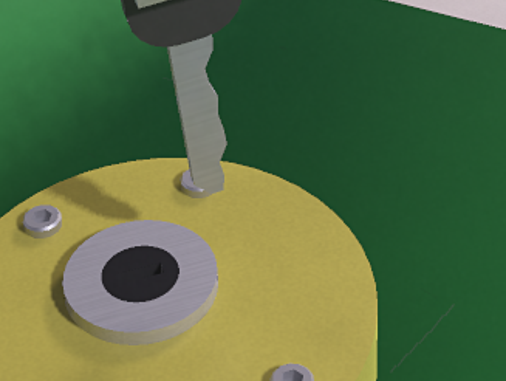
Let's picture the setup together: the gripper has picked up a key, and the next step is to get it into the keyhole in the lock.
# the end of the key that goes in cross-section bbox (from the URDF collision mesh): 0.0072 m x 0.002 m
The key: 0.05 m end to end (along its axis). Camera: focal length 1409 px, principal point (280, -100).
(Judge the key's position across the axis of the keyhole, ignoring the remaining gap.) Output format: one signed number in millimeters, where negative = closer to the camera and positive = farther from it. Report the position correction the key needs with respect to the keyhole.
-3.7
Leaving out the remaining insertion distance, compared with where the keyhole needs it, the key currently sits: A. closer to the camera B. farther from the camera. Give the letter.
B
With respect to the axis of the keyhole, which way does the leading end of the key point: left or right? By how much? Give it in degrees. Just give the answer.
5 degrees right
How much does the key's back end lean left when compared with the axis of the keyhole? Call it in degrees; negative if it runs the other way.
5
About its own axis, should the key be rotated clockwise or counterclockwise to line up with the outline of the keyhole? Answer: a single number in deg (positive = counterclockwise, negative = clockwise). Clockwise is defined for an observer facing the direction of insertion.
0
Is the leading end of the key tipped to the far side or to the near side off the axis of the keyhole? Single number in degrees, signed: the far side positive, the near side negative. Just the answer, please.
1
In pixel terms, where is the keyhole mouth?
(140, 273)
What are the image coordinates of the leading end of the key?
(215, 188)
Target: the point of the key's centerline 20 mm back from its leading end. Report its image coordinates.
(199, 95)
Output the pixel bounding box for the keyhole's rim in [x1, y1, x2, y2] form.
[116, 262, 164, 284]
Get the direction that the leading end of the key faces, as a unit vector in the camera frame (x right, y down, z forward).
[0.10, 0.85, 0.52]
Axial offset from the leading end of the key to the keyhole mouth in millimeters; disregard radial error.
13.9 mm
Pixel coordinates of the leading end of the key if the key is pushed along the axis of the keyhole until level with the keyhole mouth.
(219, 250)
